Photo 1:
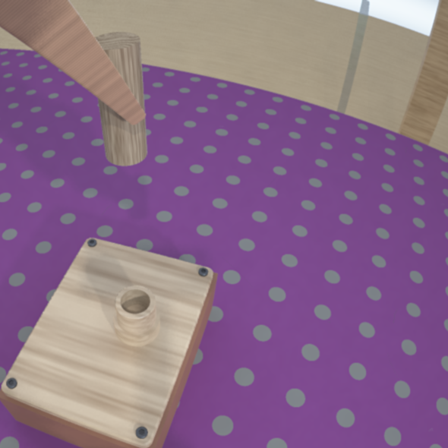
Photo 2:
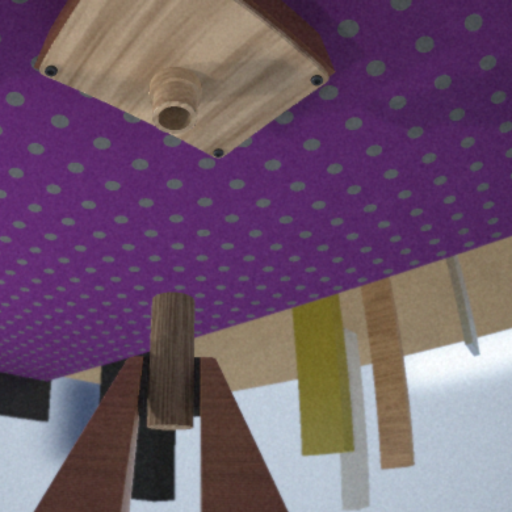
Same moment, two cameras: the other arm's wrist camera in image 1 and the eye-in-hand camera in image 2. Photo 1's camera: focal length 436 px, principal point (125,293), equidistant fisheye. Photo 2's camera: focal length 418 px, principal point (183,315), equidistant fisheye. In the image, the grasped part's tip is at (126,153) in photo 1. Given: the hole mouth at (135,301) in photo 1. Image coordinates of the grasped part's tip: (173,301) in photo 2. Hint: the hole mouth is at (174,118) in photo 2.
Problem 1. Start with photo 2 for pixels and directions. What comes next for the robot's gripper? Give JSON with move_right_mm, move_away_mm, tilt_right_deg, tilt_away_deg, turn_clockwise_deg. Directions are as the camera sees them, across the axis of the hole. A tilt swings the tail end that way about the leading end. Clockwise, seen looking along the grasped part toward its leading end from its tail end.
{"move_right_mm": -0.6, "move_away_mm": -0.9, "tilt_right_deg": 1, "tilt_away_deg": 1, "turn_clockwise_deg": 0}
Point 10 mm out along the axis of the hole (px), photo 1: (134,288)
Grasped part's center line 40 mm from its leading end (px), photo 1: (115,43)
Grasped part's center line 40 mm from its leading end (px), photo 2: (170,424)
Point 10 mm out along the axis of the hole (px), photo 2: (174,134)
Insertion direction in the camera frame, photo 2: [0.00, -0.94, 0.35]
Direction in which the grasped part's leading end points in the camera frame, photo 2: [0.01, -0.93, 0.37]
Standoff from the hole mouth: 84.6 mm
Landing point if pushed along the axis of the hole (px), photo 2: (176,120)
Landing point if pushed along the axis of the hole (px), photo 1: (136,300)
